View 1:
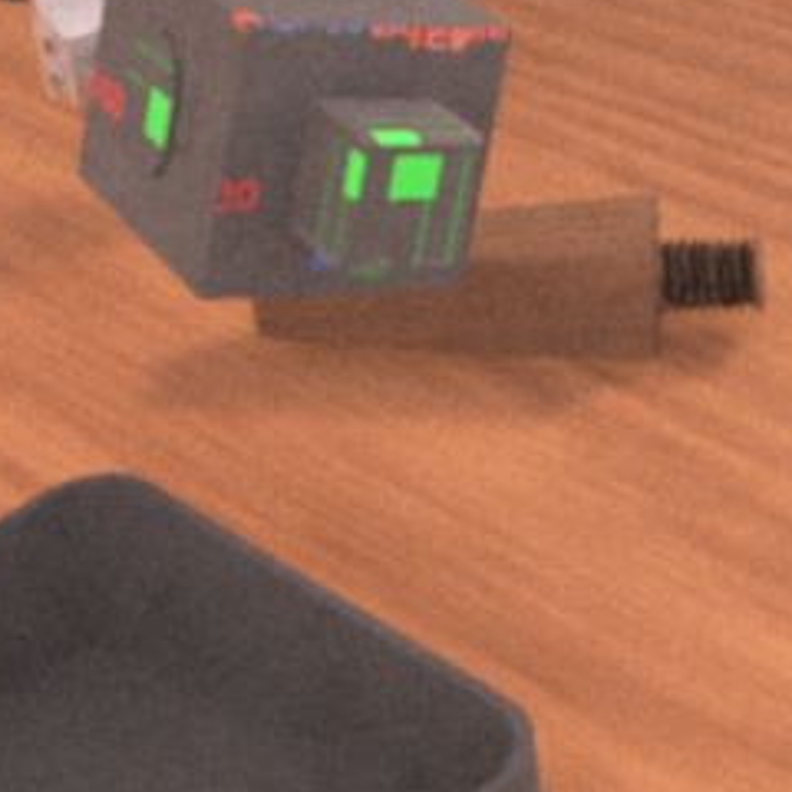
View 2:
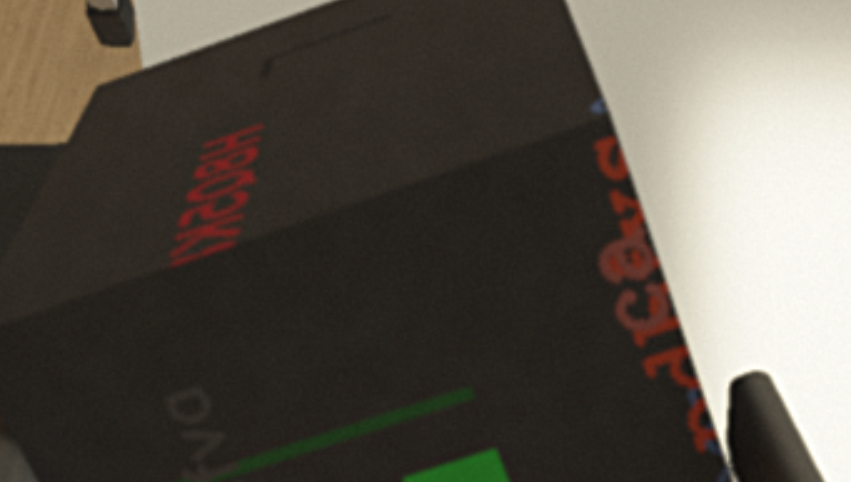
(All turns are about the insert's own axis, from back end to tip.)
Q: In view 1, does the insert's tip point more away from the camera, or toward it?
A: Toward
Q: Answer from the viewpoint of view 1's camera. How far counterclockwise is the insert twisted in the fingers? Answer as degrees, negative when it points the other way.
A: -19
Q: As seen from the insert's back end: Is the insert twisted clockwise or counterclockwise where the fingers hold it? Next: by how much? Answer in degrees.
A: 19° counterclockwise
